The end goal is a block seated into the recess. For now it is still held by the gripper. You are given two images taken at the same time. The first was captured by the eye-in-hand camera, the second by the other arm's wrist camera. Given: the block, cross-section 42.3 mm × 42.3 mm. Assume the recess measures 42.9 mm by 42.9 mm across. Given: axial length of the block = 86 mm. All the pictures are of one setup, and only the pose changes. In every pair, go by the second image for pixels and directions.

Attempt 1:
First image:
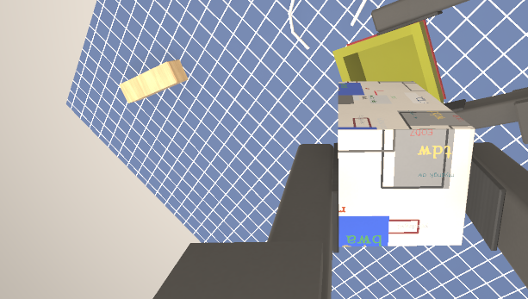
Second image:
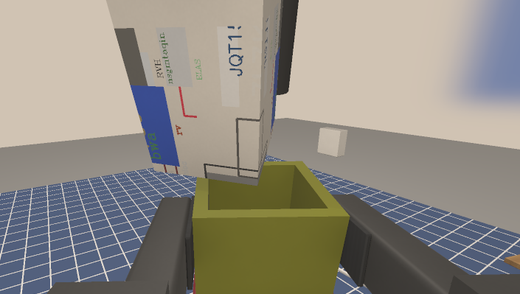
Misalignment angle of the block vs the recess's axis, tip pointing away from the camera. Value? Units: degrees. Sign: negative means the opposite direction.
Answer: 17.2

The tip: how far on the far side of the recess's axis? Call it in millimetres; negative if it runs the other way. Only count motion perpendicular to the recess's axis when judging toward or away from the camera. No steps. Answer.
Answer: 8.2

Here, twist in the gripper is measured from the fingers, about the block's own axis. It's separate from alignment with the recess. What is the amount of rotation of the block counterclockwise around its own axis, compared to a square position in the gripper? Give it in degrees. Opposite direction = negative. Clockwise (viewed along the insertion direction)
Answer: 0.0

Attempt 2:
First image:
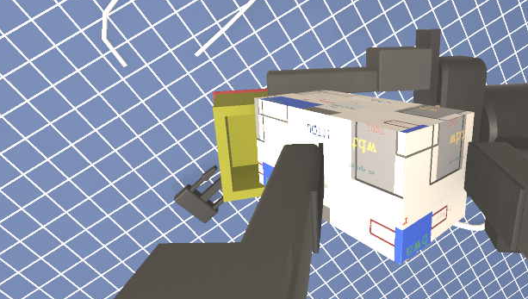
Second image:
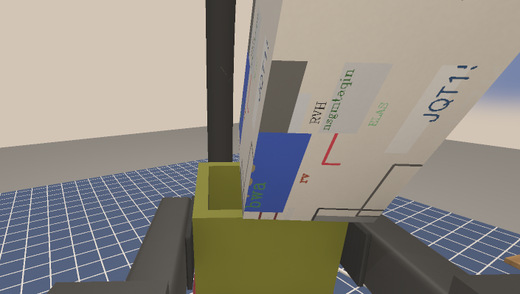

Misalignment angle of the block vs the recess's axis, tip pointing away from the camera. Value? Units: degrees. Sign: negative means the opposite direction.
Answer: 24.2

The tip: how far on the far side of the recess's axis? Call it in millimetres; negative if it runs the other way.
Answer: -8.4

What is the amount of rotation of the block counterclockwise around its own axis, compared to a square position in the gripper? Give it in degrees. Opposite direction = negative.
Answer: -0.4
